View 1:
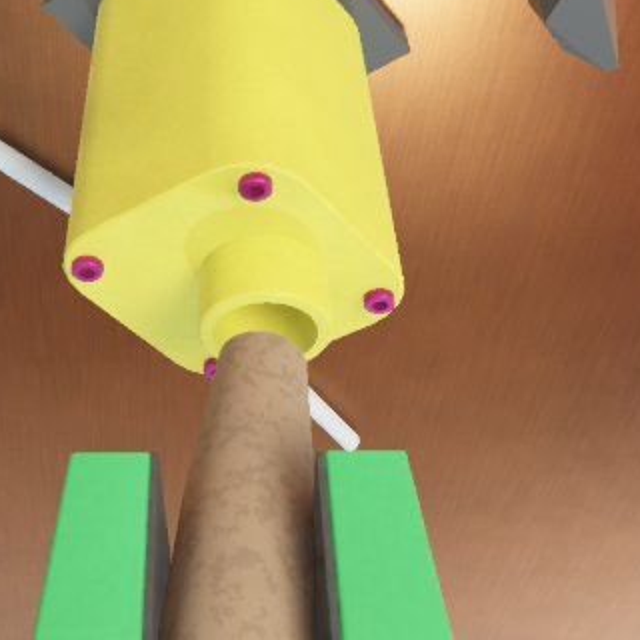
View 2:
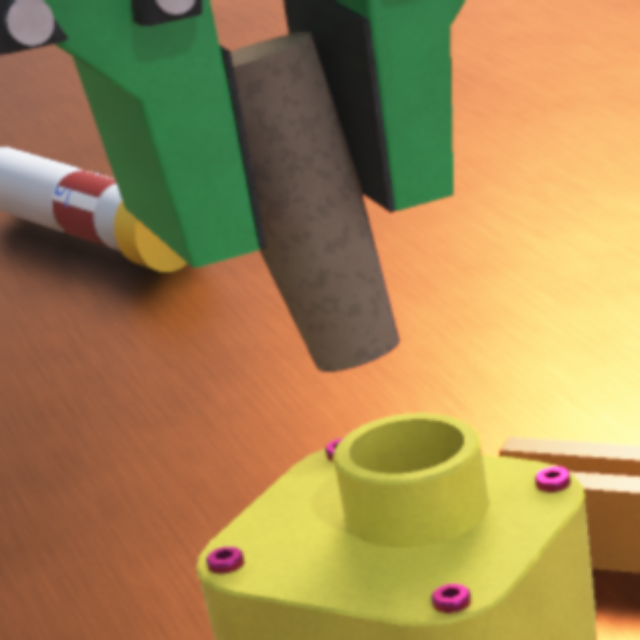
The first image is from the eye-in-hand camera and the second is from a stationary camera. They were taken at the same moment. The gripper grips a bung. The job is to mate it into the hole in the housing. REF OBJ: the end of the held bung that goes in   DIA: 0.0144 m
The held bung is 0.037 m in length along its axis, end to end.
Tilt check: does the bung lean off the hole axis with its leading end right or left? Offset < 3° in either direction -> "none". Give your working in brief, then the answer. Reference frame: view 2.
Leading end at (358, 353)
30 mm back along its center line: (271, 117)
If it were straight, that would be at (317, 115)
The difference has a component of 46.7 px left
At about 8.66 px/mm, that's 46.7 / 8.66 = 5.4 mm
Its back end leans asin(5.4 / 30) = 10° that way, so its leading end points right
=> Right
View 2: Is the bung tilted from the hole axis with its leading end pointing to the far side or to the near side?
Near side
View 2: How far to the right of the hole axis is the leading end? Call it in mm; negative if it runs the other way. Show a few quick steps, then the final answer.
Leading end at (358, 353), hole at (406, 445)
Gap along the axis ≈ 9.7 mm
Pushed straight in, it lands at (370, 422)
Its miss has a component of 32.2 px left
Scale that way ≈ 7.89 px/mm
Offset = 32.2 / 7.89 = 4.1 mm
=> -4.1
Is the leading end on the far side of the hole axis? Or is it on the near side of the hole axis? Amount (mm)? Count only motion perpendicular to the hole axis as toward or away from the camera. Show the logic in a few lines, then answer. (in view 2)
View 2: leading end at (358, 353), hole at (406, 445)
View 1: leading end at (262, 364), hole at (265, 334)
Let g be the gap along the axis, d the offset away from view 2's camera, and s the offset to the right in view 2
s ≈ -4.1 mm
In view 2 it looks 12.2 mm out along the axis: 0.89 g + 0.45 d = 12.2
In view 1 it looks 3.4 mm out along the axis: 0.84 g - 0.49 d + 0.22 s = 3.4
Solving: g = 9.7 mm, d = 7.9 mm
=> Far side, 7.9 mm
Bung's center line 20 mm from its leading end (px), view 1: (248, 514)
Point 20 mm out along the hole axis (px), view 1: (272, 483)
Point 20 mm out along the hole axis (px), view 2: (382, 296)
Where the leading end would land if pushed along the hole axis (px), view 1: (259, 295)
